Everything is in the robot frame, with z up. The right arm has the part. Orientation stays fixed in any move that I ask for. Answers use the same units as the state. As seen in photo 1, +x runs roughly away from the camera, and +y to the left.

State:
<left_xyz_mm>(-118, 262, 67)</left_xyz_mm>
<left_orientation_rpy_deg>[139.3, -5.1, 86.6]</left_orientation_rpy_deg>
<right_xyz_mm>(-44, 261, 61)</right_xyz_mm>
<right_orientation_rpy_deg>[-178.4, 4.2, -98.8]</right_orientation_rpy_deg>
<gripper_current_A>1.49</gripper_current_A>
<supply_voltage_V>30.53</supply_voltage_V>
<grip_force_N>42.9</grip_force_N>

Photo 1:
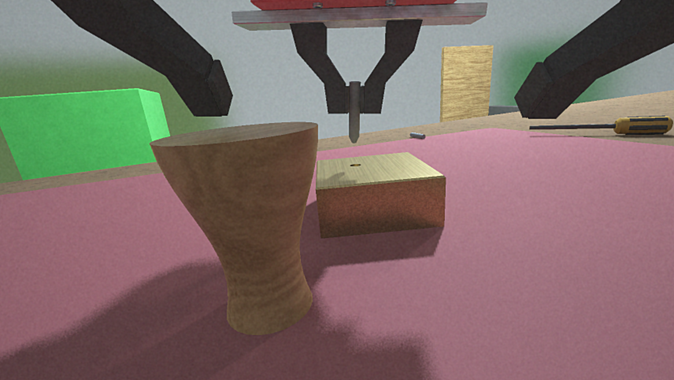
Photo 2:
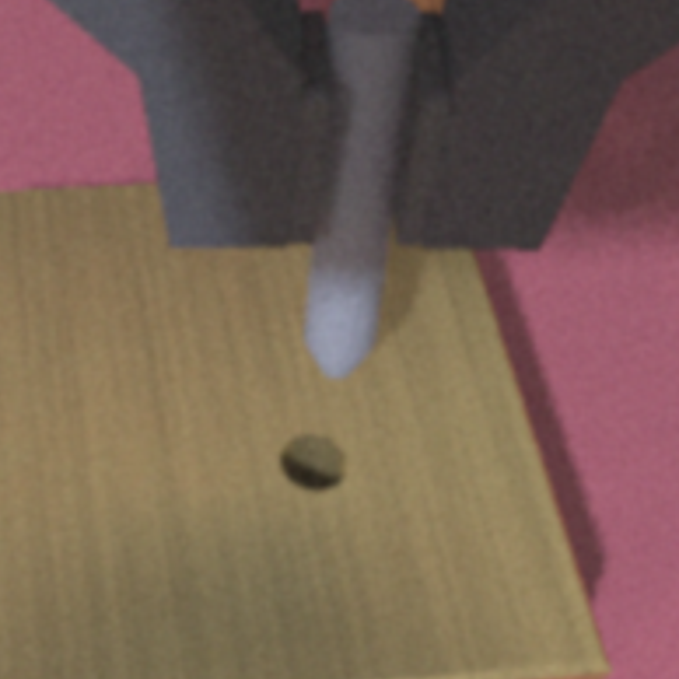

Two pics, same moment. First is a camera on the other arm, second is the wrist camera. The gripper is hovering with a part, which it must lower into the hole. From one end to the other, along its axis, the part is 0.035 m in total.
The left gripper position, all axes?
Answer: (-118, 262, 67)
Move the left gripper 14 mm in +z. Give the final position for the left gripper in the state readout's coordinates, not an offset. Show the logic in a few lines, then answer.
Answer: Now at (-118, 262, 67)
Move by (0, 0, 14)
x: -118 + 0 = -118
y: 262 + 0 = 262
z: 67 + 14 = 81
So: (-118, 262, 81)
